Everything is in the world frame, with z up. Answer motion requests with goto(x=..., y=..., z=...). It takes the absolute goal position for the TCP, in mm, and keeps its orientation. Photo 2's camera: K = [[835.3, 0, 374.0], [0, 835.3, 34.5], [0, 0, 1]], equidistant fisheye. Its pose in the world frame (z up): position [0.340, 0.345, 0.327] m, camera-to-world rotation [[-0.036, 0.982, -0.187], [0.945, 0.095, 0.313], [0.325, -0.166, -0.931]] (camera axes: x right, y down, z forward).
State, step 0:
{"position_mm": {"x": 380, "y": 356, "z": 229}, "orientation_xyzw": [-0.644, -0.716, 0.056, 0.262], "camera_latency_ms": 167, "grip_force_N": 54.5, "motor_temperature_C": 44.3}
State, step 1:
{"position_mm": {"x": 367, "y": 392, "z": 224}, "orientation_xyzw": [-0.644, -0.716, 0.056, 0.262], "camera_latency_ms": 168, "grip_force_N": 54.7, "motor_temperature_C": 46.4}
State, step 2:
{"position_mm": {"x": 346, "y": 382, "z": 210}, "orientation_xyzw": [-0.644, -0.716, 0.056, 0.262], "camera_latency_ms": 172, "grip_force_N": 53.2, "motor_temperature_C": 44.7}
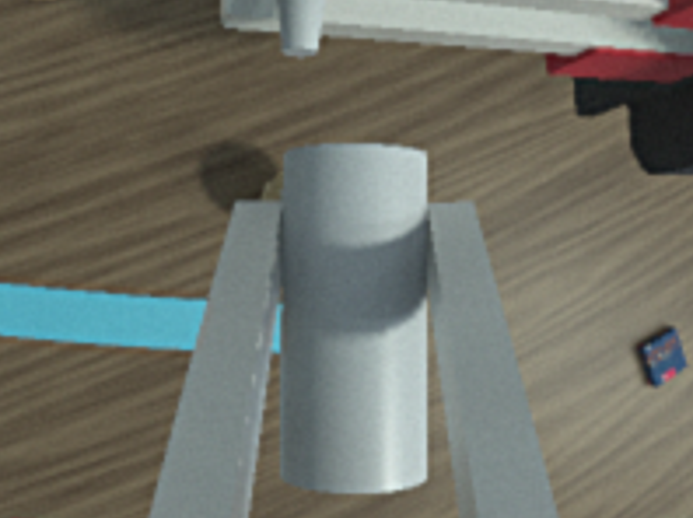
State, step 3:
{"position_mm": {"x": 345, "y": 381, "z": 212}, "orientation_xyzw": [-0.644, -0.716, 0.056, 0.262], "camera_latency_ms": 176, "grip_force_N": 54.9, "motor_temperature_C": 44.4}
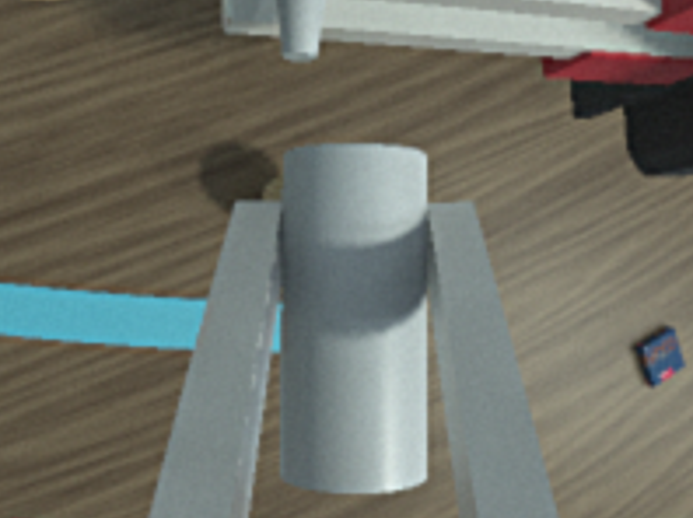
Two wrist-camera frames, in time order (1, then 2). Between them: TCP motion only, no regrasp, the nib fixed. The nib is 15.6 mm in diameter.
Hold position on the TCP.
goto(x=345, y=381, z=212)

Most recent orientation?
[-0.644, -0.716, 0.056, 0.262]

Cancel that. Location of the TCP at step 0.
{"x": 380, "y": 356, "z": 229}
